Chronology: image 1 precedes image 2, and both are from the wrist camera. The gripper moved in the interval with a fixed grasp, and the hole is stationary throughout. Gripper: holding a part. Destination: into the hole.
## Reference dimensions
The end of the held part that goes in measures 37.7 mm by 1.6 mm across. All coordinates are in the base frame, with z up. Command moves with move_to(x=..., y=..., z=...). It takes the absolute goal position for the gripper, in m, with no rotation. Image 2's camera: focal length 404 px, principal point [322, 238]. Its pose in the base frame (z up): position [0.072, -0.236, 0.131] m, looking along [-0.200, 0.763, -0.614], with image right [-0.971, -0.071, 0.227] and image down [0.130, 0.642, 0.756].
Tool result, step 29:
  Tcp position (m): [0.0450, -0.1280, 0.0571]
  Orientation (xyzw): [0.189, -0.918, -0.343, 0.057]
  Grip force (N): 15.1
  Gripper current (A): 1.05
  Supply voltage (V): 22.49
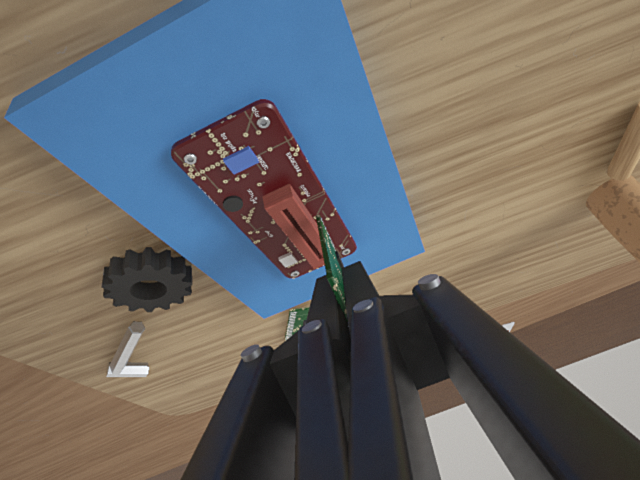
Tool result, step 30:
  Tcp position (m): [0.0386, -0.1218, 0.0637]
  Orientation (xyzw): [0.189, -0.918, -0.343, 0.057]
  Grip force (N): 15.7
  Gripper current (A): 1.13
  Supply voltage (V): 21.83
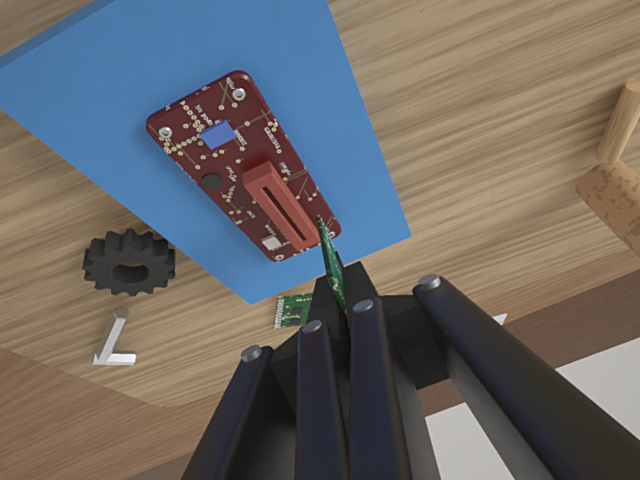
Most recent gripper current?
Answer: 1.13 A
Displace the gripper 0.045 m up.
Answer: move_to(x=0.0386, y=-0.1218, z=0.1087)
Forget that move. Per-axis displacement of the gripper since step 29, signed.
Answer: [-0.0064, 0.0062, 0.0066]
